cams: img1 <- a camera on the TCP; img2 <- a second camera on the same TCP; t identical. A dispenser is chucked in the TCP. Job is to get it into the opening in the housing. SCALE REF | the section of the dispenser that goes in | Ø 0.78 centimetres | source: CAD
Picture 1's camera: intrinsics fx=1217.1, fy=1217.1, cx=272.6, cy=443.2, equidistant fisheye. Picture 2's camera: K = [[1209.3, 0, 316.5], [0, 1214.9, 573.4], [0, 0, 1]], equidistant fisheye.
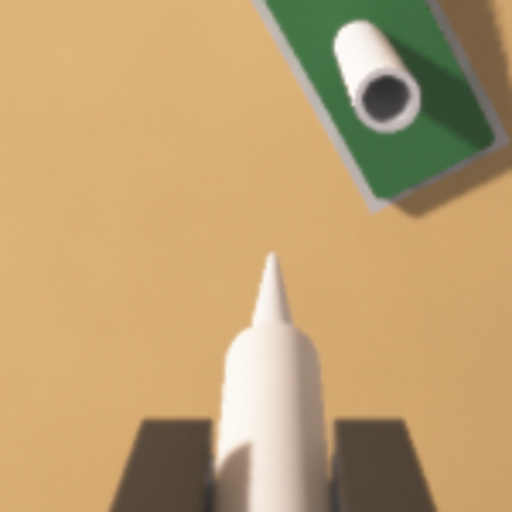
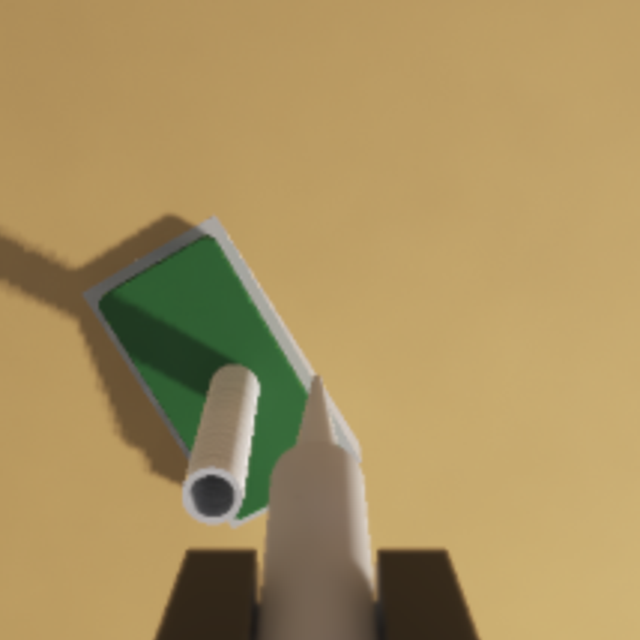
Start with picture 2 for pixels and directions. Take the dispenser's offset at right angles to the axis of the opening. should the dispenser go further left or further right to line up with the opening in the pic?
further left
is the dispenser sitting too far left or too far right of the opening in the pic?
too far right
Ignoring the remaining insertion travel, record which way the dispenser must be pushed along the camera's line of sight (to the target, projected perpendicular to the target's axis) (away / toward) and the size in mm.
Away, 28 mm
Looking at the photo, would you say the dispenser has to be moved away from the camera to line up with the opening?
Yes
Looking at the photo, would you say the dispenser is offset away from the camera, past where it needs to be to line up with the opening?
No
